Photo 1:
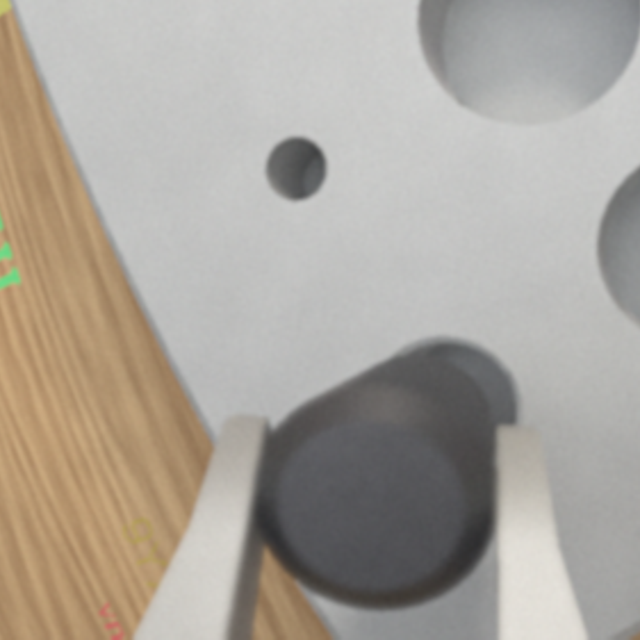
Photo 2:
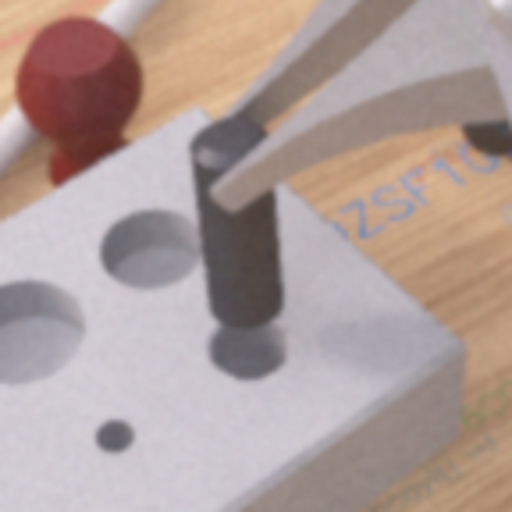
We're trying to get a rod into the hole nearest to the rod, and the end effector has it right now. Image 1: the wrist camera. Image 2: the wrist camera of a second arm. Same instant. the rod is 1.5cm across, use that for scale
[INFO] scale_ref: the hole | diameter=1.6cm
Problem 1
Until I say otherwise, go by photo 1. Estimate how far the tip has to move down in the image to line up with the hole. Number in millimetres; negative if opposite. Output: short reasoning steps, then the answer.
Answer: Tip at x=417, y=424, hole at x=444, y=410
Gap along the axis ≈ 11.8 mm
Pushed straight in, it lands at x=444, y=411
Its miss has a component of 1.0 px down in the image
Scale that way ≈ 8.49 px/mm
Offset = 1.0 / 8.49 = 0.1 mm
Final answer: -0.1
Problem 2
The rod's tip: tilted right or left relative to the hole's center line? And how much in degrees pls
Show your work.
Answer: Tip at x=417, y=424
30 mm back along its center line: x=389, y=473
If it were straight, that would be at x=311, y=471
The difference has a component of 76.5 px right
At about 13.49 px/mm, that's 76.5 / 13.49 = 5.7 mm
Its tail end leans asin(5.7 / 30) = 11° that way, so its tip points left
Final answer: 11 degrees left
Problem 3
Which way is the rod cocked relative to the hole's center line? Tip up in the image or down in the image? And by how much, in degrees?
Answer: 1 degree down
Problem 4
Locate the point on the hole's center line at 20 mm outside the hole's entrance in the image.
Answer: x=394, y=433
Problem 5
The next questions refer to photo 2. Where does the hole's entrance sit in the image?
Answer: x=249, y=345
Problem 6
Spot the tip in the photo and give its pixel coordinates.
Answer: x=247, y=310
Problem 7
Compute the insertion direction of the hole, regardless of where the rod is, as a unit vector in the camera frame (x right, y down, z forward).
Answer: [0.04, 0.56, 0.83]
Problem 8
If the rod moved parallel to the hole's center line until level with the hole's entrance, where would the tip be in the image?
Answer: x=250, y=345
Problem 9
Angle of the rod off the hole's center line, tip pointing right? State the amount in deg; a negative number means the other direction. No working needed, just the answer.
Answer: 1
